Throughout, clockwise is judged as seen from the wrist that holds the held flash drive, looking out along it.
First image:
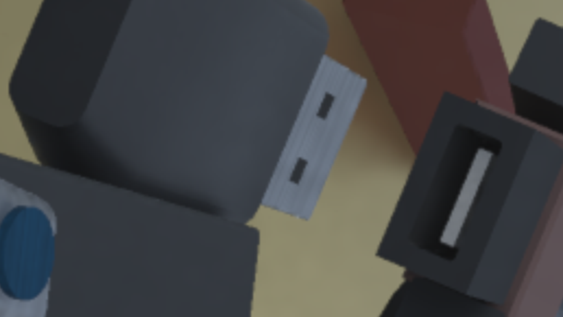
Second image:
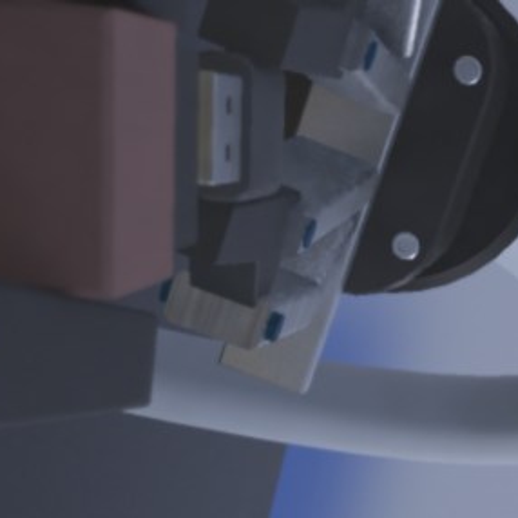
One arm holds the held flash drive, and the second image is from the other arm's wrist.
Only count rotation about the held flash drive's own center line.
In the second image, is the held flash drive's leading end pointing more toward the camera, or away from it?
toward
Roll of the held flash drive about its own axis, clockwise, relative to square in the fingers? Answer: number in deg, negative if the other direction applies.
16
